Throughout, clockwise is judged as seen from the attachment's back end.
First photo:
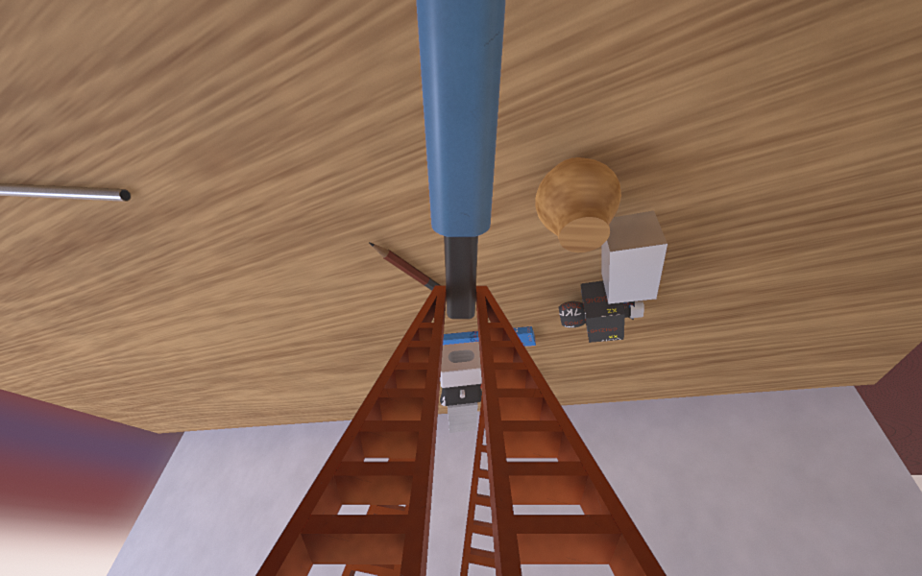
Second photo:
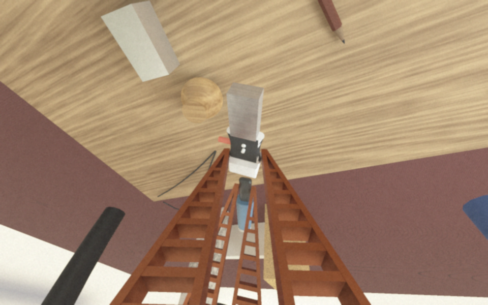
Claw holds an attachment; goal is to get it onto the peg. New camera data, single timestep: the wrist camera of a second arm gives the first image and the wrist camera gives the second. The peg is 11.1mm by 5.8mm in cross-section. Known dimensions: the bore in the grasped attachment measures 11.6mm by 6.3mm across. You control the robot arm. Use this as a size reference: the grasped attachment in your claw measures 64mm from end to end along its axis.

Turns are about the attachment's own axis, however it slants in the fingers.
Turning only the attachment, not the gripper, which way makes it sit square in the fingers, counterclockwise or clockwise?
Counterclockwise
